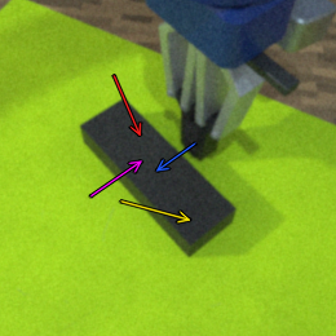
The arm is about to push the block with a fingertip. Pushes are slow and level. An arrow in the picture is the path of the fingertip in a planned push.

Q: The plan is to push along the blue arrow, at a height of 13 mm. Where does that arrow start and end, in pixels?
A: From (195, 143) to (157, 170)

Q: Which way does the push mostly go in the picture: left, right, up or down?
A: left

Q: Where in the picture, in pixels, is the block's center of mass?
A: (154, 173)

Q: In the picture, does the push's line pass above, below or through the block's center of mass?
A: Through it

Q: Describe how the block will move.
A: It slides along with almost no turn.
